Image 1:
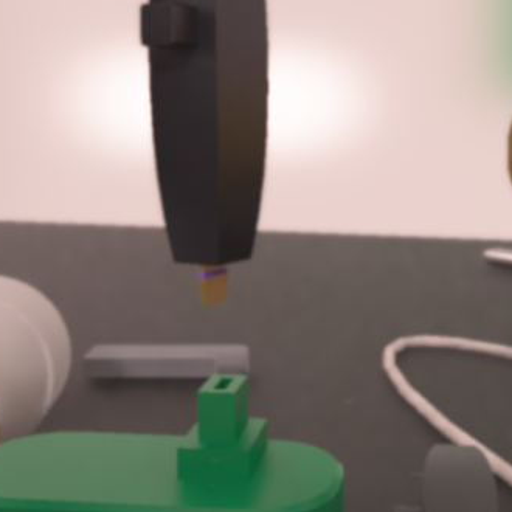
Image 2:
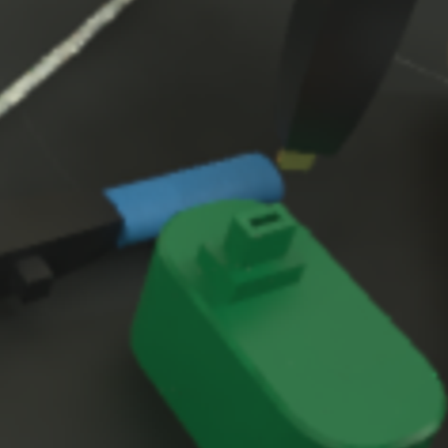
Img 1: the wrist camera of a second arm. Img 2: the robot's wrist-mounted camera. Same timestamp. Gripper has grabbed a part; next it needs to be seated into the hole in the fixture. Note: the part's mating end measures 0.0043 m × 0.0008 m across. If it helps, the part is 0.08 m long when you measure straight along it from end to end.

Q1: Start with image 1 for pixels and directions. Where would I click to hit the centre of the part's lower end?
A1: (213, 303)
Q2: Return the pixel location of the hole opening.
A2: (223, 383)
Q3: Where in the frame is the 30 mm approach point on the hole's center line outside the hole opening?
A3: (221, 126)
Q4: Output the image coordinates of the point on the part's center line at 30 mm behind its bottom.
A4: (209, 42)
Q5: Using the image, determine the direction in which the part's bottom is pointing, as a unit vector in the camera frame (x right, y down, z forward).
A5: [0.01, 1.00, 0.10]
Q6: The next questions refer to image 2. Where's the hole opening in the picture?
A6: (265, 219)
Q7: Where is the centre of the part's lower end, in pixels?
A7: (292, 167)
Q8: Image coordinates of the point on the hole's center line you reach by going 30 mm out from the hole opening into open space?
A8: (330, 34)
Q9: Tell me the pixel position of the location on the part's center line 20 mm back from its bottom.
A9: (338, 41)
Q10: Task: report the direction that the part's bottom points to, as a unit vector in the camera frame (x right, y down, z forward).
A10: [-0.20, 0.83, 0.52]
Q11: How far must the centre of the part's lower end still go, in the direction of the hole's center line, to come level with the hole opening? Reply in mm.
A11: 9.6 mm
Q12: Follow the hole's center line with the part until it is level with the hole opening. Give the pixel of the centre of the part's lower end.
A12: (272, 223)
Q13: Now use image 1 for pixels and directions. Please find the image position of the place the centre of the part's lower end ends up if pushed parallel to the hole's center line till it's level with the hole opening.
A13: (214, 383)
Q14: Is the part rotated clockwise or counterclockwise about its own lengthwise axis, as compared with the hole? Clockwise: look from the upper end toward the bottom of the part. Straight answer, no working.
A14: Clockwise
